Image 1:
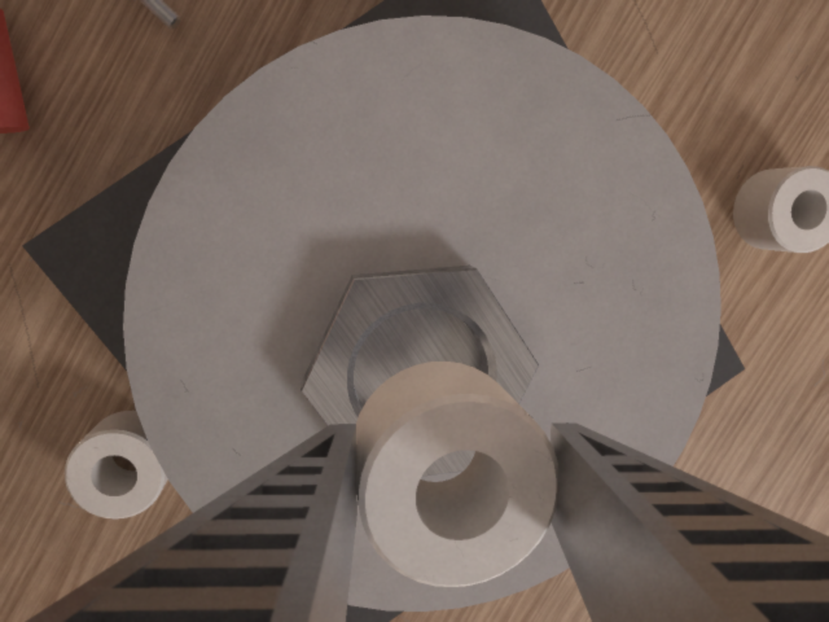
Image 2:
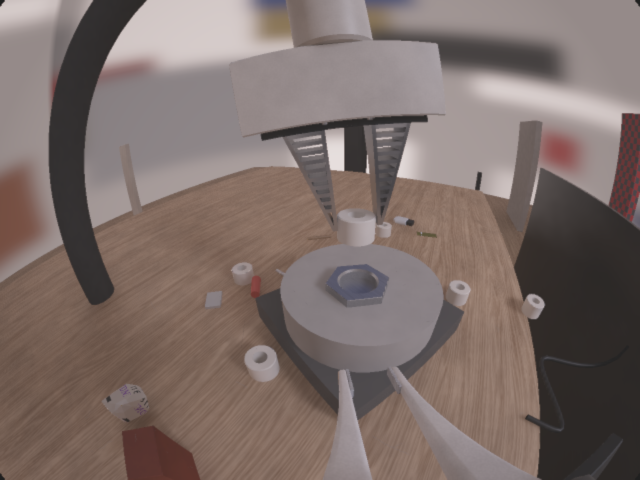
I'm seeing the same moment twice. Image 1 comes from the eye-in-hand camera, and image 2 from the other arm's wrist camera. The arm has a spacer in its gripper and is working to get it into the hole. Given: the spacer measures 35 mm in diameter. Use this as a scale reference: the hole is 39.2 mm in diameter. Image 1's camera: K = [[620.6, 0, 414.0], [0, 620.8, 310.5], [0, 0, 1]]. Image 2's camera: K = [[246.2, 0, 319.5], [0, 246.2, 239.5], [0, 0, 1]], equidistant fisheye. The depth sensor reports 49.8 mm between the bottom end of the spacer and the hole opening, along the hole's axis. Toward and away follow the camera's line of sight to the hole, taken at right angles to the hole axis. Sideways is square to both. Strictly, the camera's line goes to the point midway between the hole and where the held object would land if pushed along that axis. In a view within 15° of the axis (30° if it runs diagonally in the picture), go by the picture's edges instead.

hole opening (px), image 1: [423, 377]
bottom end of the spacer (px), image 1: [438, 444]
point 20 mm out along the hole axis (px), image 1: [435, 399]
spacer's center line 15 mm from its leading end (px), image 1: [453, 475]
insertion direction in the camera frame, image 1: [-0.15, -0.17, 0.98]
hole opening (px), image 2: [358, 280]
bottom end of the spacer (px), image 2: [355, 237]
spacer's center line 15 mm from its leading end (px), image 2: [356, 222]
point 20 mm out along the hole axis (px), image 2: [359, 264]
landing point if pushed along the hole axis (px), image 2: [353, 280]
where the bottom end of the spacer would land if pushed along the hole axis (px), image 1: [405, 378]
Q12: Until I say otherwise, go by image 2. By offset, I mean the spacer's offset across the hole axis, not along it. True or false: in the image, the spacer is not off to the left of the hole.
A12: False
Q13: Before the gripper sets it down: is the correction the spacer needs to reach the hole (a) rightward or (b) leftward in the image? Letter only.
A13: a
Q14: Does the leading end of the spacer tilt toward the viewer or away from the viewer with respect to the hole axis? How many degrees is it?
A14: 0°
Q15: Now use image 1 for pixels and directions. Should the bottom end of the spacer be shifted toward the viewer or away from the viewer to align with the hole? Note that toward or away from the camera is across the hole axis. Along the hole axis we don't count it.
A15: away
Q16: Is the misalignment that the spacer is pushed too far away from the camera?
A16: No
